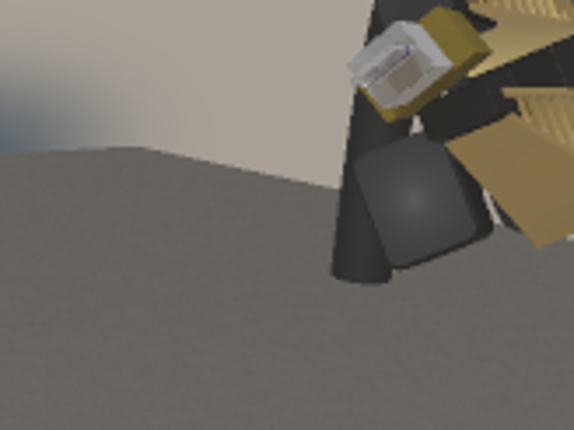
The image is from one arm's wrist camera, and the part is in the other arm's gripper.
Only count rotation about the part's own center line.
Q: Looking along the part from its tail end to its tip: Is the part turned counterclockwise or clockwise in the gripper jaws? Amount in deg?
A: 17° clockwise

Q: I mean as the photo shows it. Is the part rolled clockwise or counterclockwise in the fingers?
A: Counterclockwise
